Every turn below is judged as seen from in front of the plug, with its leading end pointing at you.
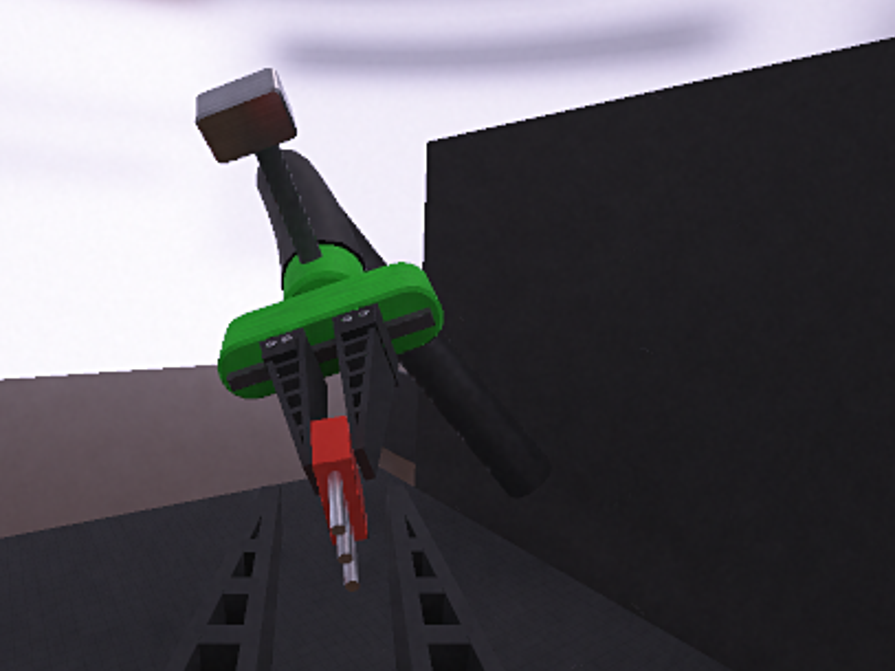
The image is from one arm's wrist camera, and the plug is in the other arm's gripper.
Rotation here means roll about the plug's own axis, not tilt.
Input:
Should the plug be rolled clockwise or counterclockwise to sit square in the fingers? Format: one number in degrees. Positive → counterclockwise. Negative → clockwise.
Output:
8.7
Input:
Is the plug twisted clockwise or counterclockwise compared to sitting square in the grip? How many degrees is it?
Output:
Clockwise, 8.7°
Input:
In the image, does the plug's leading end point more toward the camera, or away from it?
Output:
Toward
